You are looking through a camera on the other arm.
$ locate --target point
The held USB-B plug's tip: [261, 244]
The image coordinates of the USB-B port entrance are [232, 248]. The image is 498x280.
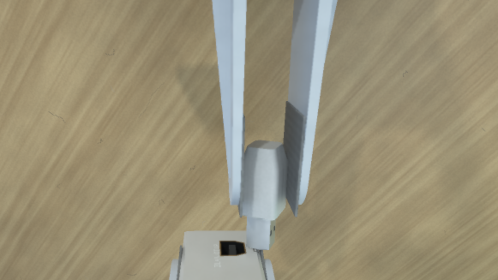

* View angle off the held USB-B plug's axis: 60.5°
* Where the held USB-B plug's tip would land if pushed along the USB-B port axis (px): [261, 246]
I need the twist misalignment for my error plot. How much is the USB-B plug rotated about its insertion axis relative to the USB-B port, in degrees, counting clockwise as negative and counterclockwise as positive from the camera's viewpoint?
-27.6°
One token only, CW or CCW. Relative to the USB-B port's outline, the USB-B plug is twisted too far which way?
CW
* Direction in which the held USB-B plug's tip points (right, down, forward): [0.01, 0.94, 0.33]
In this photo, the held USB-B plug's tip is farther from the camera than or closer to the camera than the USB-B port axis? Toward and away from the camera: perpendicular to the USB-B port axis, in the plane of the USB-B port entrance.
Farther
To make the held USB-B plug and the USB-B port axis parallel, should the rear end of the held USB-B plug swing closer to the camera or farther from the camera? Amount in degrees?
Closer, 2.3°
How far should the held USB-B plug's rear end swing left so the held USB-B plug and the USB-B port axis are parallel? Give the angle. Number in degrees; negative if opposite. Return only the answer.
-0.7
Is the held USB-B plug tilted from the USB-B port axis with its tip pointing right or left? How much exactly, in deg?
Right, 0.7°
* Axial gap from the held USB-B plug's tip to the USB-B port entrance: 1.0 mm
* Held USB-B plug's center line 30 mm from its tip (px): [264, 155]
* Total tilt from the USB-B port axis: 2.4°
